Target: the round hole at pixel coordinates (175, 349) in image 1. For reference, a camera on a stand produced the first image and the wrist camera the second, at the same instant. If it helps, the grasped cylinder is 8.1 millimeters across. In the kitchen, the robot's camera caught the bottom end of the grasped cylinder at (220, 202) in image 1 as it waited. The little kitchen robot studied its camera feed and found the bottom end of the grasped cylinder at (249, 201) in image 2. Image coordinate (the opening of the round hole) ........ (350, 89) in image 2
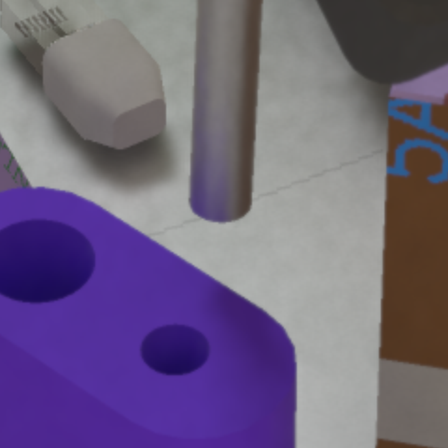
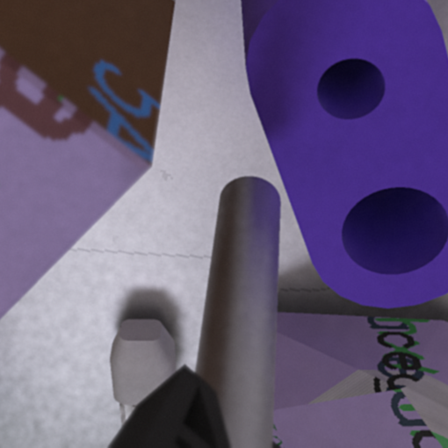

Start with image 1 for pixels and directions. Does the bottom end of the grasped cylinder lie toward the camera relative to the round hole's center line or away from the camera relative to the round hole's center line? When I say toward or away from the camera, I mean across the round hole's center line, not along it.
away

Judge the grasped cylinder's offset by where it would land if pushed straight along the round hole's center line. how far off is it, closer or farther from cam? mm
farther, 17 mm

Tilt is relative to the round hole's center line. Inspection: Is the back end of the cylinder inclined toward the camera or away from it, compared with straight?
The back end is inclined 5° away from the camera.

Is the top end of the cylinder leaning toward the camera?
No

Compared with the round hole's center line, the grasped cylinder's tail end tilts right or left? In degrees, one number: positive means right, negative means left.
2

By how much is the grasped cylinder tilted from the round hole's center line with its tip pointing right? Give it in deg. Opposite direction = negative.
-2

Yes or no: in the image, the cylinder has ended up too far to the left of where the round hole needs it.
No
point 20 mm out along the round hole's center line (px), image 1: (173, 240)
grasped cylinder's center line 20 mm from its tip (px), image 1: (226, 80)
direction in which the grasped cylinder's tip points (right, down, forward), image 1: [-0.03, 0.75, 0.67]
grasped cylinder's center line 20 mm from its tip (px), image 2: (241, 298)
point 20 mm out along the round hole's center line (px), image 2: (373, 159)
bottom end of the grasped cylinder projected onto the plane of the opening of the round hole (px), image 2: (247, 167)
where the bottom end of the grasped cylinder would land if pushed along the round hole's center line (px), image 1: (220, 253)

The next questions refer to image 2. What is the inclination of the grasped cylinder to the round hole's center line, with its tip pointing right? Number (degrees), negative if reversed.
5

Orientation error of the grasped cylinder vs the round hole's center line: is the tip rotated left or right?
right
